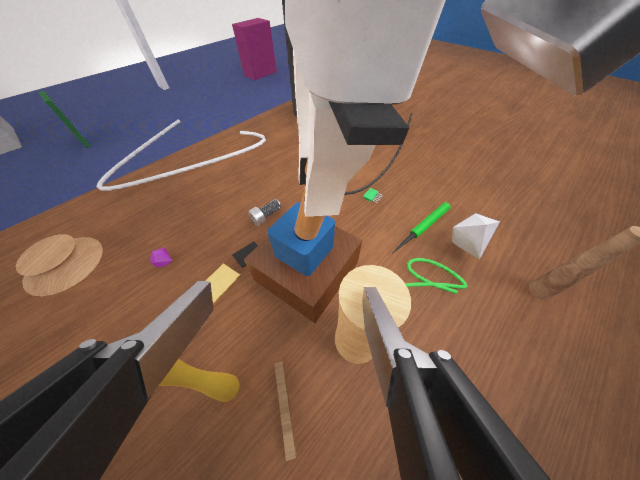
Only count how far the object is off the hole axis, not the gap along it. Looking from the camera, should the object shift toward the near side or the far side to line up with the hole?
Far side

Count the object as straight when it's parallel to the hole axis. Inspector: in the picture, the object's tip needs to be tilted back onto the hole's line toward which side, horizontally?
Right

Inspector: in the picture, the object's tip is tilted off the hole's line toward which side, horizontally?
Left
